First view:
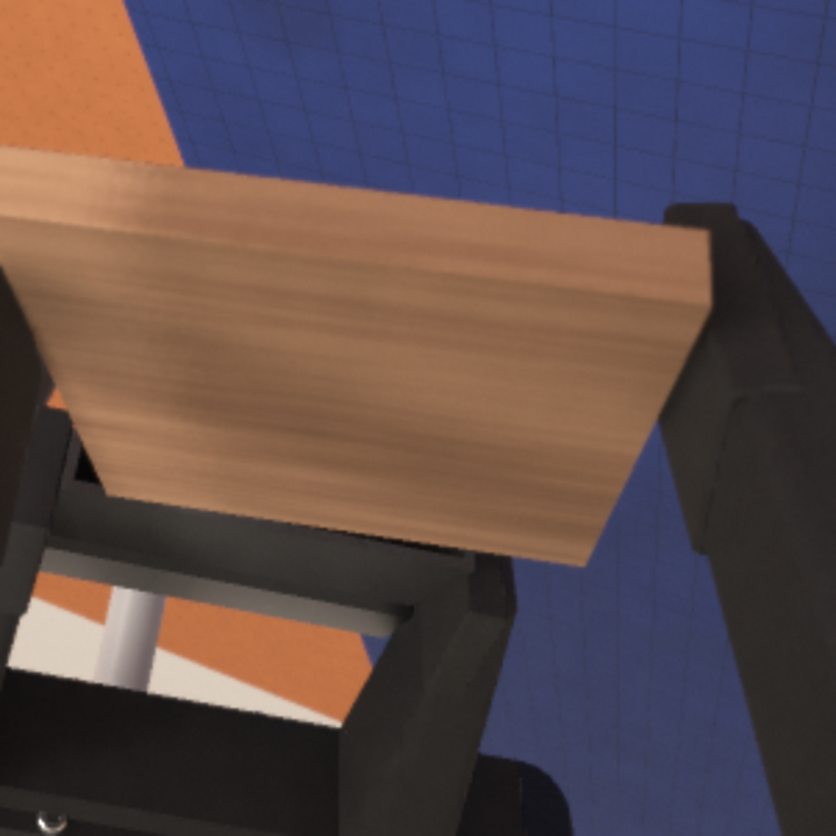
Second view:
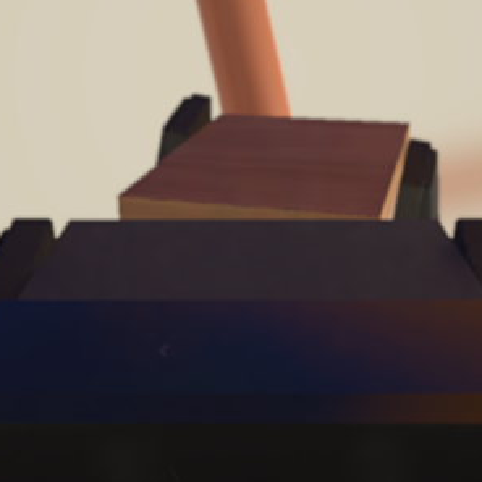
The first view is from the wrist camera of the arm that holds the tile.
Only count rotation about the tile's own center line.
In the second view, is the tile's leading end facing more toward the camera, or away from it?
toward
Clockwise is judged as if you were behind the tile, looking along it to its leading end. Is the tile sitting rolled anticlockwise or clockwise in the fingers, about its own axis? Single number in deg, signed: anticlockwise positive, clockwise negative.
-9
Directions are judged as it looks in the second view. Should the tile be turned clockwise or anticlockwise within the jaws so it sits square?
clockwise
